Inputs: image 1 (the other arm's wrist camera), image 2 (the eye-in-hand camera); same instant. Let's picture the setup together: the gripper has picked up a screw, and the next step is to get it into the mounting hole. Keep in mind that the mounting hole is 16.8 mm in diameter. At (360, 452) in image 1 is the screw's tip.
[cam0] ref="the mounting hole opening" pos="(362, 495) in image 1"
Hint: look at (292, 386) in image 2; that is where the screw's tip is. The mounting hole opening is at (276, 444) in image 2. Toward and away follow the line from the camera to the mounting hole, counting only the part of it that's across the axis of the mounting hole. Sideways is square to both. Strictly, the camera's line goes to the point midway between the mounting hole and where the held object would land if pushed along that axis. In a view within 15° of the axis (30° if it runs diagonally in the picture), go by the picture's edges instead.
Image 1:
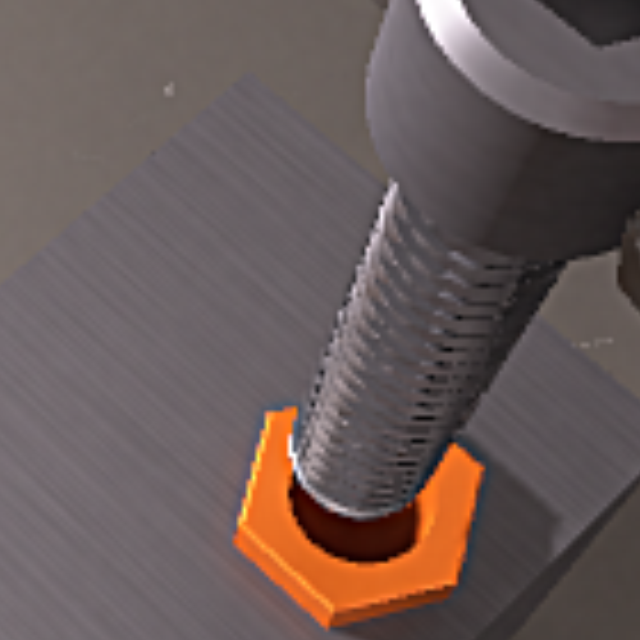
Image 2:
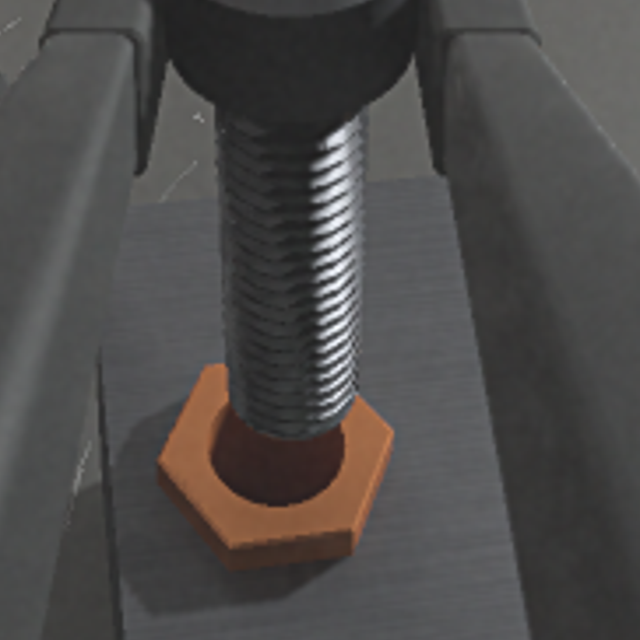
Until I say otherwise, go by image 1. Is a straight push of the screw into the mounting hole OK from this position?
Not yet. Move the screw 2.1 mm right. Then guide it straight in.
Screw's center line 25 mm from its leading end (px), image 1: (419, 336)
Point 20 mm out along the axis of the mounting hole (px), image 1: (401, 410)
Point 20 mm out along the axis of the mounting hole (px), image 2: (281, 342)
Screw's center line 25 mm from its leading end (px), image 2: (292, 249)
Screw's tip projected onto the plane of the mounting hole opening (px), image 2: (289, 433)
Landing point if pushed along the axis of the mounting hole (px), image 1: (343, 491)
